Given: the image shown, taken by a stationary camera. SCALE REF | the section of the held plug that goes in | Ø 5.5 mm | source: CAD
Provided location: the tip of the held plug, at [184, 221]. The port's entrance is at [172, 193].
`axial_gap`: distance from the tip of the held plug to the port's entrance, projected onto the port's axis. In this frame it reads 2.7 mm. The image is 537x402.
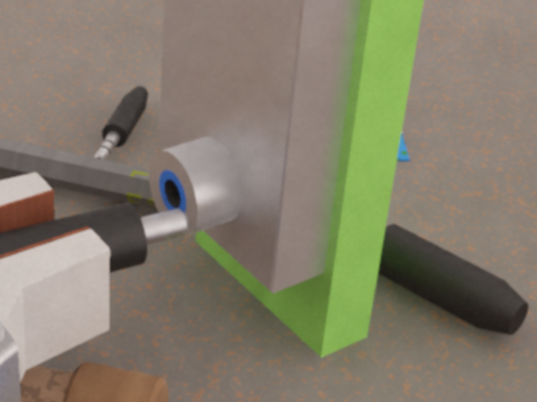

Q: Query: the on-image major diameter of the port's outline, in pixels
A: 30 px
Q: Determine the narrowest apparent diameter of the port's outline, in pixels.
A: 14 px
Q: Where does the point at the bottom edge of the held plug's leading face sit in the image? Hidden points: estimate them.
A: [186, 230]
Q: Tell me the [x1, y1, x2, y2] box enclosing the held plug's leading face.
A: [180, 211, 188, 230]
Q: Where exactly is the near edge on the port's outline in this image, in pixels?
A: [179, 191]
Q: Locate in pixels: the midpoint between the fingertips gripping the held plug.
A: [71, 249]
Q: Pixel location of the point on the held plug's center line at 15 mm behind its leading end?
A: [115, 238]
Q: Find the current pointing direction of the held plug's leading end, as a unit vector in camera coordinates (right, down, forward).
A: [0.91, -0.20, 0.38]
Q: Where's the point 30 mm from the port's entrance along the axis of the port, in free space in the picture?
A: [42, 236]
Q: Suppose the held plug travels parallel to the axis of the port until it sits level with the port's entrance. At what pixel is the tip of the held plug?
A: [195, 217]
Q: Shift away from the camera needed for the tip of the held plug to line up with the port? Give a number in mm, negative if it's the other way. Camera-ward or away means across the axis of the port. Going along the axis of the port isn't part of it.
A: 6.0
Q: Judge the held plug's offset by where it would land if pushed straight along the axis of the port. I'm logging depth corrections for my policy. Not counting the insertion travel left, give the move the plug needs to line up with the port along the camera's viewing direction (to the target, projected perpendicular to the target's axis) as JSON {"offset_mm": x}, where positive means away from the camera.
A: {"offset_mm": 6.0}
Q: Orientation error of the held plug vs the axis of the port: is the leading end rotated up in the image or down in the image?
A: Down
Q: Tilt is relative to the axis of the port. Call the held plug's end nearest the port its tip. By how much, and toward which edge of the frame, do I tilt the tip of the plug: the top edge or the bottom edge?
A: 5° toward the top edge
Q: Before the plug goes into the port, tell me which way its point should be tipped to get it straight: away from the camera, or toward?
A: Away
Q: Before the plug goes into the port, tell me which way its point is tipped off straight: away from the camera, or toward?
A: Toward
